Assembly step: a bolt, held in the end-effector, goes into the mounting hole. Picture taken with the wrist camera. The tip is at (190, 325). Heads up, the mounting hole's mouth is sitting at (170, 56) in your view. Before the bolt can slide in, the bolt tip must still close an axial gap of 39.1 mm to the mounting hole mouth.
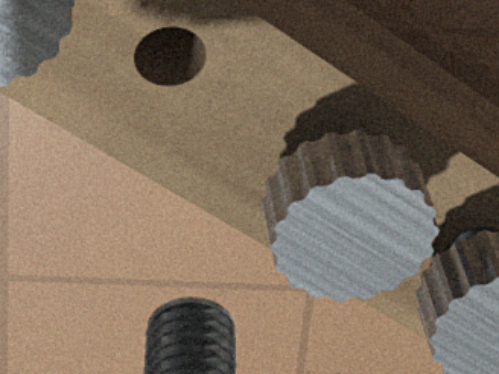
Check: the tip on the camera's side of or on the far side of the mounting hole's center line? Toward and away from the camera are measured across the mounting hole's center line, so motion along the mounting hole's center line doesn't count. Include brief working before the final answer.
Tip at (190, 325), mounting hole at (170, 56)
Gap along the axis ≈ 39.1 mm
Pushed straight in, it lands at (162, 64)
Its miss has a component of 7.0 px away from the camera
Scale that way ≈ 7.12 px/mm
Offset = 7.0 / 7.12 = 1.0 mm
=> far side
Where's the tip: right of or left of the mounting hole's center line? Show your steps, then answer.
Tip at (190, 325), mounting hole at (170, 56)
Gap along the axis ≈ 39.1 mm
Pushed straight in, it lands at (162, 64)
Its miss has a component of 8.7 px left
Scale that way ≈ 8.78 px/mm
Offset = 8.7 / 8.78 = 1.0 mm
=> left
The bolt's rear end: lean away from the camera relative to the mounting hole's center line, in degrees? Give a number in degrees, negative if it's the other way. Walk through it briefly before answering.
If it were straight, the bolt would be seen about 47° from end-on
It's seen about 49° from end-on
Its rear end leans 49 - 47 = 2° away from the camera, so its tip points towards the camera
=> 2
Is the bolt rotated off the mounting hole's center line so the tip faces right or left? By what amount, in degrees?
right, 5°
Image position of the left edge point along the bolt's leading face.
(147, 327)
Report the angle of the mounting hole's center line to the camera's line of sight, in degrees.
36°
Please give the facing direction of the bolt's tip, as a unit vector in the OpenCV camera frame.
[-0.02, -0.52, 0.85]
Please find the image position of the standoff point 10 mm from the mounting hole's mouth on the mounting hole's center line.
(176, 111)
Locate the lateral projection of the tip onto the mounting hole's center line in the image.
(201, 316)
